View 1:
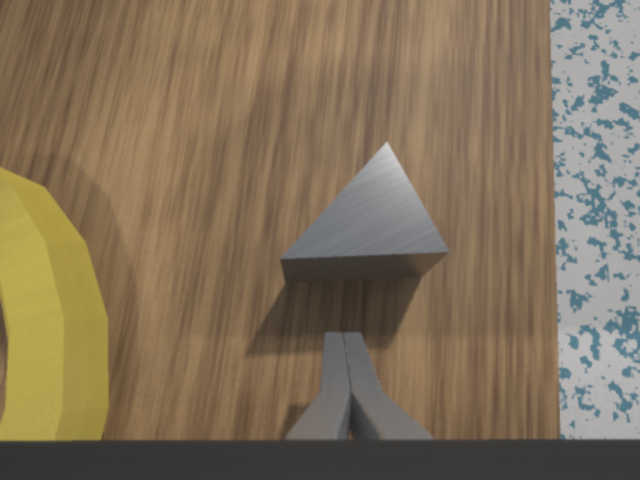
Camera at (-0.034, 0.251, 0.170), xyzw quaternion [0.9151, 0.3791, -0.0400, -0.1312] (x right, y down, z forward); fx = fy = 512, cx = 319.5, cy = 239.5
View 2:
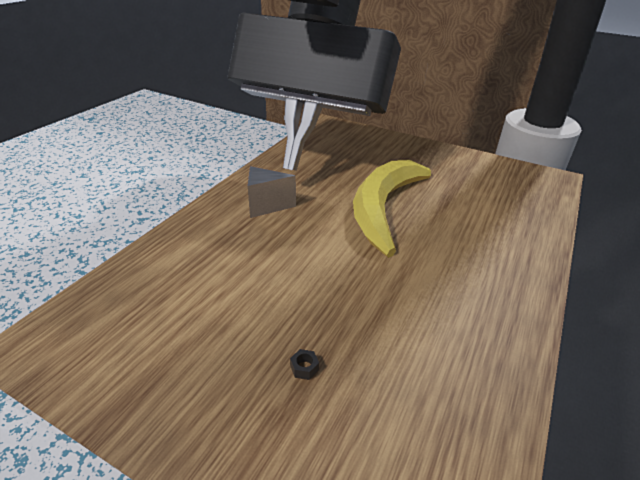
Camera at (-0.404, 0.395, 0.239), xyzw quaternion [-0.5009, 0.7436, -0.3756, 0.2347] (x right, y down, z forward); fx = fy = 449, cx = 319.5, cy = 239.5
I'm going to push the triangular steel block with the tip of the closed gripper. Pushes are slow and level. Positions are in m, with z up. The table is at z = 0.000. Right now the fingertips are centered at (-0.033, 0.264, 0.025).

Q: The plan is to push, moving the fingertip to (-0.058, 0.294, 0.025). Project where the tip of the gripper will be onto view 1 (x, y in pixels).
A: (351, 218)

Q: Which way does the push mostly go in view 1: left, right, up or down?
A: up

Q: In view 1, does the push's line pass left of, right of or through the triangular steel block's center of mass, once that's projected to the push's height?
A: Left of it

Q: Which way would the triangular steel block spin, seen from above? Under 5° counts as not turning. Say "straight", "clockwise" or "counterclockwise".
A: clockwise

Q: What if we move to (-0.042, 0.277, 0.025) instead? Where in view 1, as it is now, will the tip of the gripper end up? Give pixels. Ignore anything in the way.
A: (349, 294)

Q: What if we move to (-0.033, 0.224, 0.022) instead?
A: (237, 460)

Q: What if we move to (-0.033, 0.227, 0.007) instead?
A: (250, 446)

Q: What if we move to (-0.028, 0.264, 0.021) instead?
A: (352, 363)
